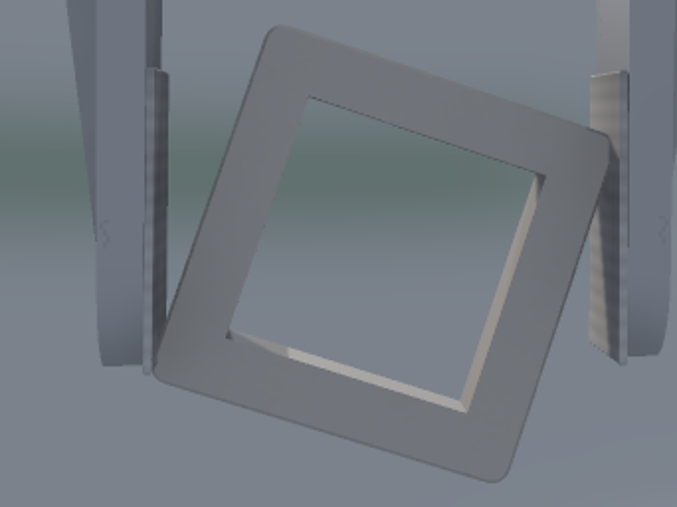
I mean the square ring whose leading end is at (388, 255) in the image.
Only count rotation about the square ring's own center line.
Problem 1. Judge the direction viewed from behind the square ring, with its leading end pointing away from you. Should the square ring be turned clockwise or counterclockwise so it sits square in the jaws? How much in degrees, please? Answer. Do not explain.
clockwise, 18 deg
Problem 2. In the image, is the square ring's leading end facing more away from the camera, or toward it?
toward
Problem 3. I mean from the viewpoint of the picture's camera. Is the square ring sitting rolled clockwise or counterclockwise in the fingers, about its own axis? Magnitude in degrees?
clockwise, 18 deg
